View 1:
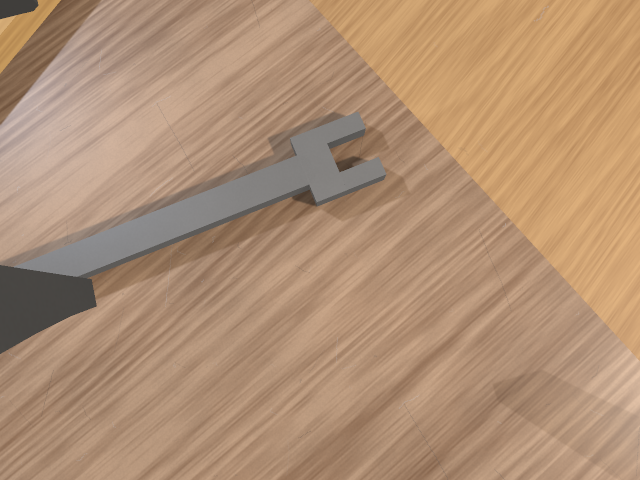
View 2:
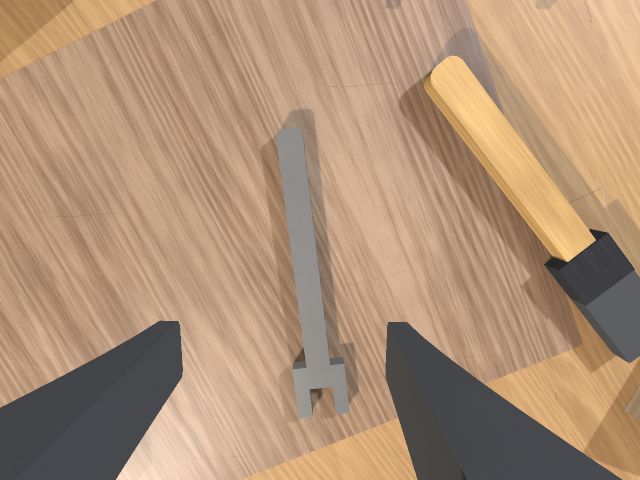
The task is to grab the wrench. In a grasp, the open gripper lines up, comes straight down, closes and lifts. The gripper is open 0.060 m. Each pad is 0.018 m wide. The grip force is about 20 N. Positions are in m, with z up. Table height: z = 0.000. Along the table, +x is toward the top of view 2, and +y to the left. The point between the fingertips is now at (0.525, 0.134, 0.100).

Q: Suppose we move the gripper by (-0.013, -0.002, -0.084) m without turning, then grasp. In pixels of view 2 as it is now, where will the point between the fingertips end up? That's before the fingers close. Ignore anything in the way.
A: (302, 295)

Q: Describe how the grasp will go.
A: The fingers miss it, and close on air.

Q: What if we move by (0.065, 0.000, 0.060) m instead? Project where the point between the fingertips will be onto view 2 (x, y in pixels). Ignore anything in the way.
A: (214, 19)

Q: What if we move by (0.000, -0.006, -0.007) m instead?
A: (305, 336)

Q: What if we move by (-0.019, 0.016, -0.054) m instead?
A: (260, 330)

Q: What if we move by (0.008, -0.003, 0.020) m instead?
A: (286, 354)
